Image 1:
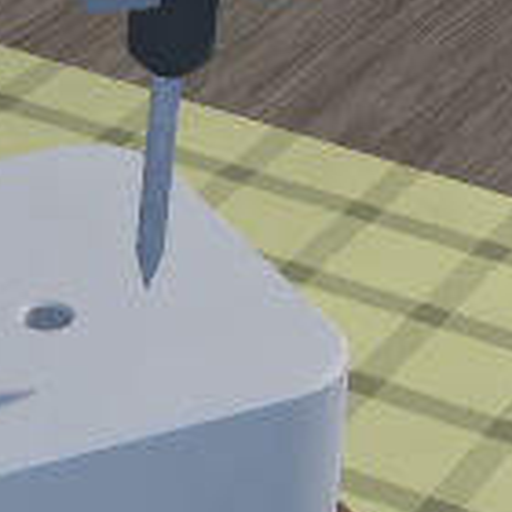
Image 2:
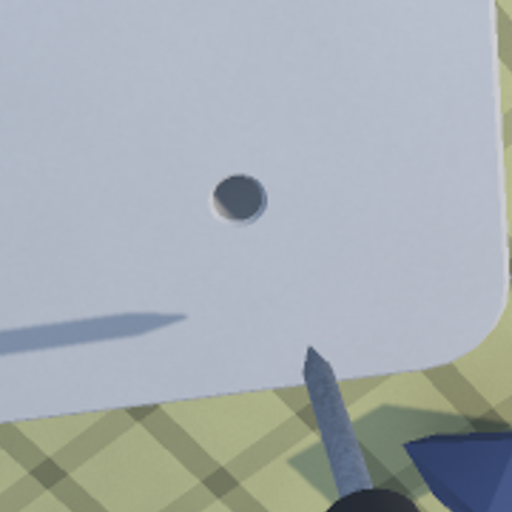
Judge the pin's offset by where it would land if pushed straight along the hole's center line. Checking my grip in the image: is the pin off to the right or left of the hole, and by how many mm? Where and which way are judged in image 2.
Right, 4.3 mm
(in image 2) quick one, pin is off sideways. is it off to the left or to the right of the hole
to the right
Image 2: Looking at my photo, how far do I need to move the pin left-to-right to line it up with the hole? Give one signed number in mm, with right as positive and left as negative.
-4.3 mm
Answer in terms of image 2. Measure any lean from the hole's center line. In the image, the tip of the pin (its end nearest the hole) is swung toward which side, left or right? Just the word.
left
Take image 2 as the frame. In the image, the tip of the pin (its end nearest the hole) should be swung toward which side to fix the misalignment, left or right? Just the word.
right
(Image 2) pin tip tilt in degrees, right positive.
-3
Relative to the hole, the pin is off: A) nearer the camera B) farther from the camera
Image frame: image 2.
B
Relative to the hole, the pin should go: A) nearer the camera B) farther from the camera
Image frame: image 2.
A
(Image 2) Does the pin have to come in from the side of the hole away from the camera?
Yes
